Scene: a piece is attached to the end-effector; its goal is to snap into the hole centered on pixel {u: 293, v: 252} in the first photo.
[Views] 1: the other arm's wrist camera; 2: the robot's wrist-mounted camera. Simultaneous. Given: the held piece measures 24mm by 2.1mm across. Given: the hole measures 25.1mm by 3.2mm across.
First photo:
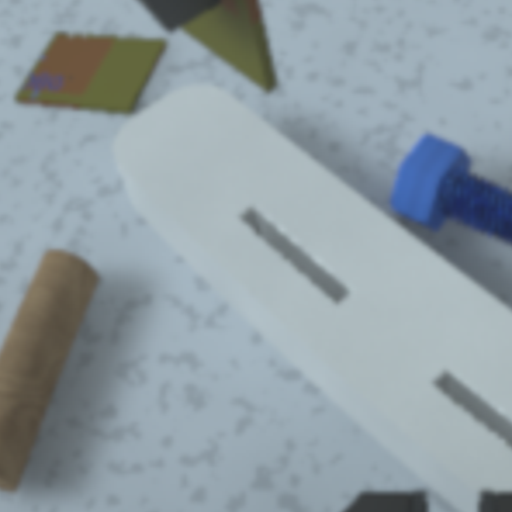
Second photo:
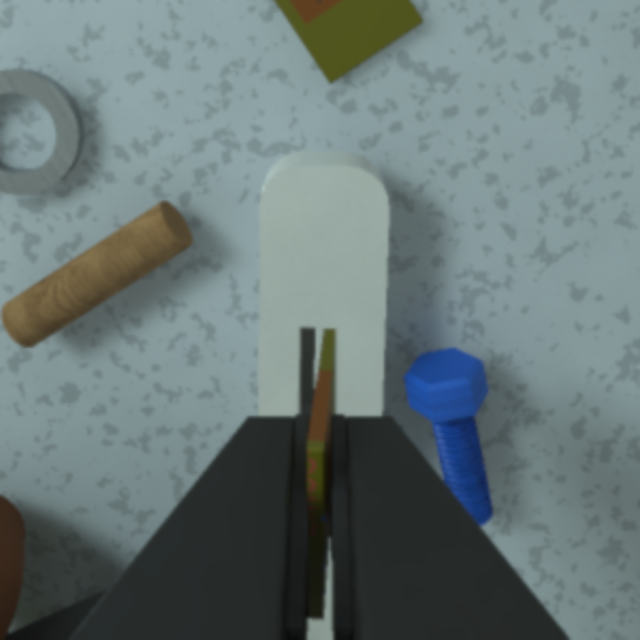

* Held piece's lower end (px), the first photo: [223, 54]
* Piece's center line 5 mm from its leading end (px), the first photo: [216, 30]
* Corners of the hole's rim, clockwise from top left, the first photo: [239, 216], [253, 206], [352, 290], [338, 303]
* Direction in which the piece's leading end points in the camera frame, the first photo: [0.00, 0.60, 0.80]
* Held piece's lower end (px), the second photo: [329, 395]
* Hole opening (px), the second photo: [307, 383]
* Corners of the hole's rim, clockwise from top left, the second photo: [300, 328], [315, 328], [313, 436], [299, 436]
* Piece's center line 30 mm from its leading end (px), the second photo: [316, 525]
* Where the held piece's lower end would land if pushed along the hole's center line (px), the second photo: [327, 313]
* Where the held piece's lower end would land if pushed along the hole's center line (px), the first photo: [252, 188]

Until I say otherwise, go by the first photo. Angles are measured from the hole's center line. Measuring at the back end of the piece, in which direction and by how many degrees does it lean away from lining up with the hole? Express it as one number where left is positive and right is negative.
+3°

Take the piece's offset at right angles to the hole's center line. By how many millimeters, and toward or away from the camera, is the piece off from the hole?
16 mm away from the camera.

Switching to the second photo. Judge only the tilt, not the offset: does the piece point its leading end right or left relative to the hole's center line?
Right

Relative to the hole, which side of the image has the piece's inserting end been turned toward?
Right
